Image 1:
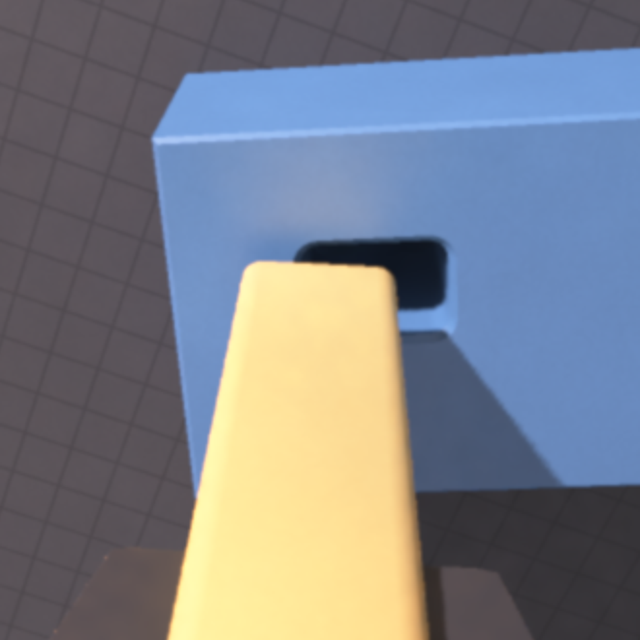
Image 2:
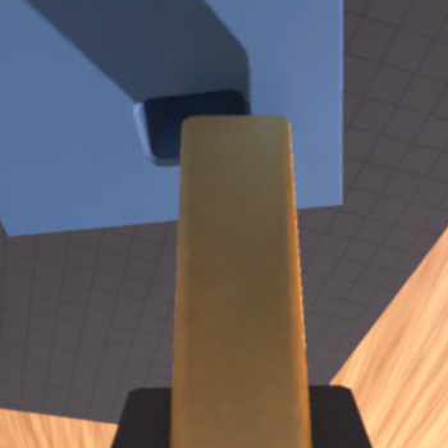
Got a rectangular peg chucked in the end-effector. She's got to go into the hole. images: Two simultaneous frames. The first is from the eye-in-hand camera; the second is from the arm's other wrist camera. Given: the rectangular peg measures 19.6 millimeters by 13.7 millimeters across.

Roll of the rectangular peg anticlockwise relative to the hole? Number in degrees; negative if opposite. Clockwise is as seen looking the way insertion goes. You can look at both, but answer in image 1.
-6.3
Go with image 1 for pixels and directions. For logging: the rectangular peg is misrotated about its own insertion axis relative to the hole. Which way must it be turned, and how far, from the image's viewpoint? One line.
counterclockwise 6.3 degrees
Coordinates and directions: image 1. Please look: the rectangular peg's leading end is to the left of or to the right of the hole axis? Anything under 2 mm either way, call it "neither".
Left
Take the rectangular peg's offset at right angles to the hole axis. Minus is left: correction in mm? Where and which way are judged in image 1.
7.7 mm
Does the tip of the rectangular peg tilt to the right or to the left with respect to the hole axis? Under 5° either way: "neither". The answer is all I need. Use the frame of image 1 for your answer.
neither
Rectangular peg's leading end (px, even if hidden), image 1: (317, 308)
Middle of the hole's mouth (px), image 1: (375, 292)
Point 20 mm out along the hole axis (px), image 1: (379, 364)
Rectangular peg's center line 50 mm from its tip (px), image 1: (304, 550)
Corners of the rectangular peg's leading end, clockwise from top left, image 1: (253, 265), (386, 273), (380, 350), (250, 343)
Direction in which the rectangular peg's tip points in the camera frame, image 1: [0.04, -0.38, 0.92]
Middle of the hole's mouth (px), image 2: (195, 129)
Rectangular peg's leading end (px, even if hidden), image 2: (236, 143)
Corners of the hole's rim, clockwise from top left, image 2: (135, 103), (243, 91), (251, 154), (152, 164)
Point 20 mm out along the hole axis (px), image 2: (193, 206)
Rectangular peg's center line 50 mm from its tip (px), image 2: (239, 366)
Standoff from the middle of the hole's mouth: 4.6 mm
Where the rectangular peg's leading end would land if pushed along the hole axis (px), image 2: (235, 126)
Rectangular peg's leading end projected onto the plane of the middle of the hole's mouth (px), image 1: (318, 294)
